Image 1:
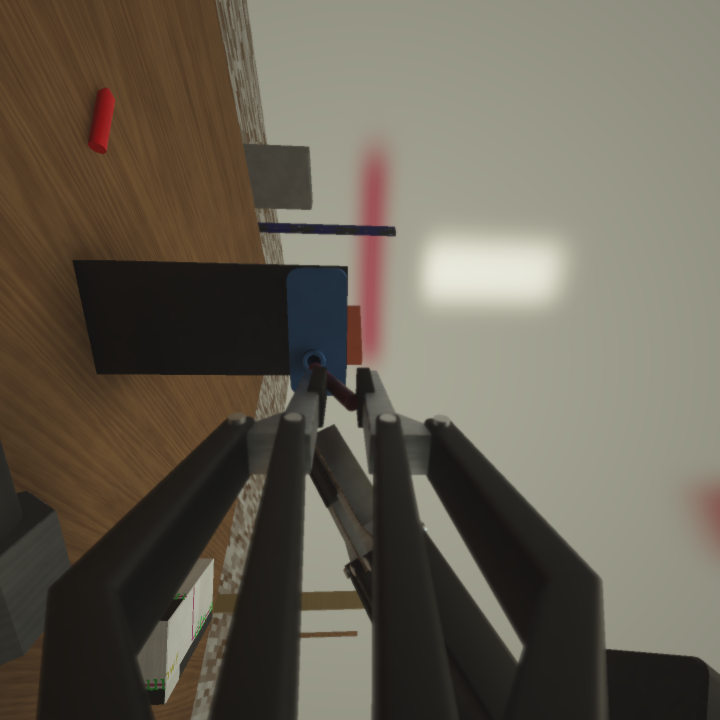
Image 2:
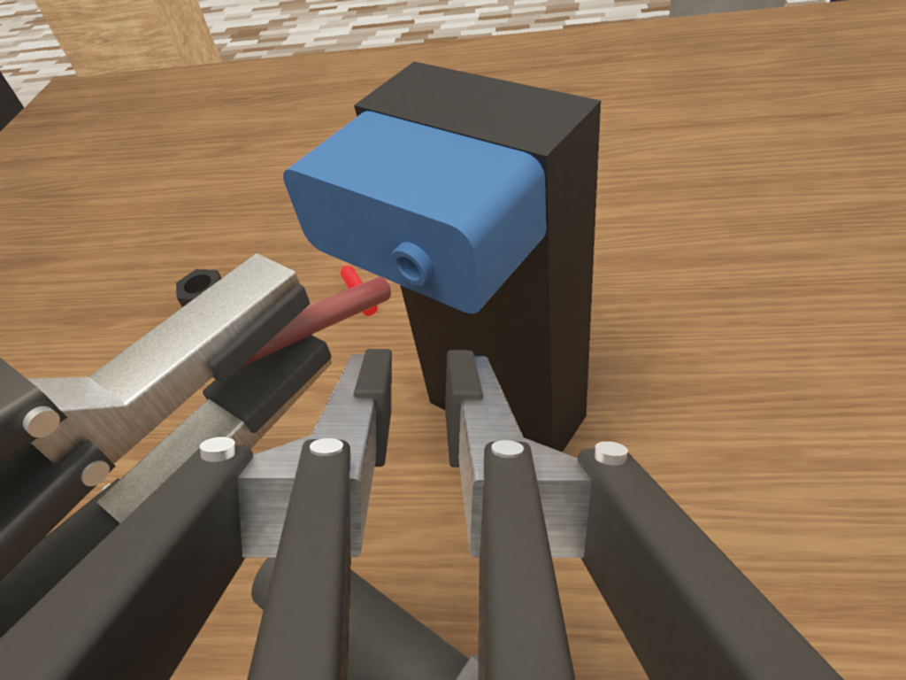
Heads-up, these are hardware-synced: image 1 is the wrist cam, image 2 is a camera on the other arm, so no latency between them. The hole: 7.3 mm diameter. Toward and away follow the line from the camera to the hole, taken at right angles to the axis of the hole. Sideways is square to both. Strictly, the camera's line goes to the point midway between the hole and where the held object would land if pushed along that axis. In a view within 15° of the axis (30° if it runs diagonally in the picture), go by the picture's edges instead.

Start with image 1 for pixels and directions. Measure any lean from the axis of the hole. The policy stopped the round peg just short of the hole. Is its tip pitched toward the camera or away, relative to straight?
Its tip is pitched away from the camera.
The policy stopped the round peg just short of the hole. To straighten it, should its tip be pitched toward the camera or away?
Its tip should be pitched toward the camera.
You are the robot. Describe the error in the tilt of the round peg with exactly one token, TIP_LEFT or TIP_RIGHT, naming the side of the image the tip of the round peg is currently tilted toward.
TIP_LEFT
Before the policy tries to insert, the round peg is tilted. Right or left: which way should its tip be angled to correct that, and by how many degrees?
Right, 20 degrees
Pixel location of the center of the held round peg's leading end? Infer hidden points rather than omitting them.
(314, 368)
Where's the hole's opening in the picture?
(313, 362)
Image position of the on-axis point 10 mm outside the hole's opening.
(311, 367)
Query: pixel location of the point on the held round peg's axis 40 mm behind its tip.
(343, 394)
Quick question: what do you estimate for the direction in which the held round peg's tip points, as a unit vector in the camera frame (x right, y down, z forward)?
[-0.41, -0.24, 0.88]
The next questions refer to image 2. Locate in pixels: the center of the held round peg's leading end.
(382, 288)
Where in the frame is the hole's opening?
(408, 268)
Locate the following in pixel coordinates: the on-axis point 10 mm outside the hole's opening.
(385, 291)
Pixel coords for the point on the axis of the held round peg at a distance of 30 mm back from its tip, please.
(293, 327)
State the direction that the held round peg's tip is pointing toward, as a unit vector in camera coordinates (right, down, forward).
[0.61, -0.35, 0.71]
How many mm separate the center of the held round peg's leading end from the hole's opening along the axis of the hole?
10.7 mm
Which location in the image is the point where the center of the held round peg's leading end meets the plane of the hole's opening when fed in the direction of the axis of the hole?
(407, 264)
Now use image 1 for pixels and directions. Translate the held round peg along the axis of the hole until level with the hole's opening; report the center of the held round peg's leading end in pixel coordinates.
(316, 362)
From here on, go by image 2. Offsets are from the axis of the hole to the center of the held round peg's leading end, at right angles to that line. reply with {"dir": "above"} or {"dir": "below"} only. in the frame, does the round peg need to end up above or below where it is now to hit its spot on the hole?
{"dir": "below"}
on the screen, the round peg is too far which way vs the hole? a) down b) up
b
